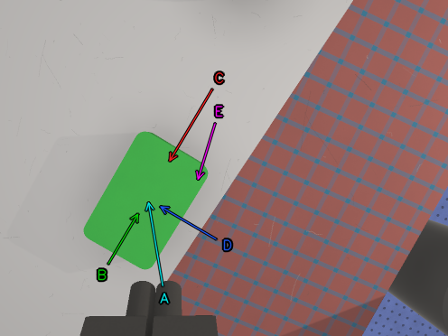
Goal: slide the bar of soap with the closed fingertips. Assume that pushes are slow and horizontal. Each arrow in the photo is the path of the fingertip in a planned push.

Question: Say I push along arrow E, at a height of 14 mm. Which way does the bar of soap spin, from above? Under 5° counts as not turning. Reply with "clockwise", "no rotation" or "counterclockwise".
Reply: clockwise
